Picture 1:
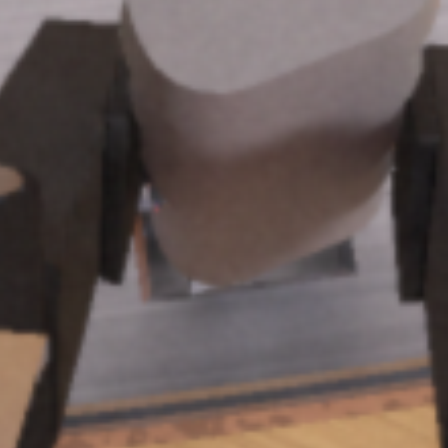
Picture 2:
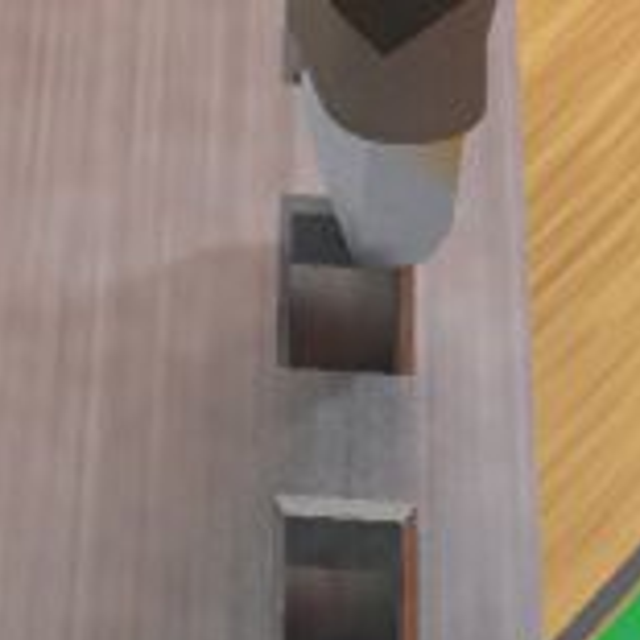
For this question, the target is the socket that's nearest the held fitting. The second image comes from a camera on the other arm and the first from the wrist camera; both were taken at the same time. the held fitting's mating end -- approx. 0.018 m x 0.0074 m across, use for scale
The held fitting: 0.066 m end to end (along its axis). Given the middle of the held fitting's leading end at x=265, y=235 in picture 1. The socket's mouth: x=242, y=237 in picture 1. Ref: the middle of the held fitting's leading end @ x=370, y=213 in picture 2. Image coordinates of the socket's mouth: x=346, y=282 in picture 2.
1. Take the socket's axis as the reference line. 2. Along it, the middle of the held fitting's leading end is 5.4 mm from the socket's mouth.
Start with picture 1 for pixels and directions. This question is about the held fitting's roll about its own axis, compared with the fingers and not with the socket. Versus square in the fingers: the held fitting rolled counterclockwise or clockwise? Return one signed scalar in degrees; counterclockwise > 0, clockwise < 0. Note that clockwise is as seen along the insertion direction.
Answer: 27
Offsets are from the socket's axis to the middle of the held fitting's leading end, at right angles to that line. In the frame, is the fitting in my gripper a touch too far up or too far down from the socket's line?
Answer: down
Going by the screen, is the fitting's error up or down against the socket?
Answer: The error is down on the screen.
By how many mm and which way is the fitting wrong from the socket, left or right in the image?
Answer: 2 mm right
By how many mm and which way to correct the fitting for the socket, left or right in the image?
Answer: 2 mm left
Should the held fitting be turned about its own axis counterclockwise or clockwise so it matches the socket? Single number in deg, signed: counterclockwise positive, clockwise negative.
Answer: -15
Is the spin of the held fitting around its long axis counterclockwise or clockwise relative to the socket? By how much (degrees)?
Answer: Counterclockwise, 15 deg
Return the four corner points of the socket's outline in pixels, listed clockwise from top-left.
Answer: x=139, y=207, x=332, y=181, x=346, y=266, x=150, y=293
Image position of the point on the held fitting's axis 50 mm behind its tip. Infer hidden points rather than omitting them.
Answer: x=276, y=63
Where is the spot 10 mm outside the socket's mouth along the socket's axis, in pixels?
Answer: x=242, y=212
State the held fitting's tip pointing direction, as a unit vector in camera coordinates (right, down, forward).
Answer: [-0.01, 0.41, 0.91]
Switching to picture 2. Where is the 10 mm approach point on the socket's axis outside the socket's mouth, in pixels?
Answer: x=356, y=179
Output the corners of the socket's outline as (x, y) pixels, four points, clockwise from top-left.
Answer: x=292, y=201, x=401, y=208, x=403, y=367, x=289, y=360
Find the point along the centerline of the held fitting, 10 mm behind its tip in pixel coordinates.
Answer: x=381, y=106
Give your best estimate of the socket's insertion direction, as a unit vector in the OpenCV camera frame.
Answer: [-0.09, 0.61, 0.78]
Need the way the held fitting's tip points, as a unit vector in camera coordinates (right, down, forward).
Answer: [-0.09, 0.61, 0.78]
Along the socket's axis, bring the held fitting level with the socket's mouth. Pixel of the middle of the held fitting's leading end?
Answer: x=364, y=268
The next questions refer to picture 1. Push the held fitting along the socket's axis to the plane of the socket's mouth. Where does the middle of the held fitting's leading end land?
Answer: x=264, y=248
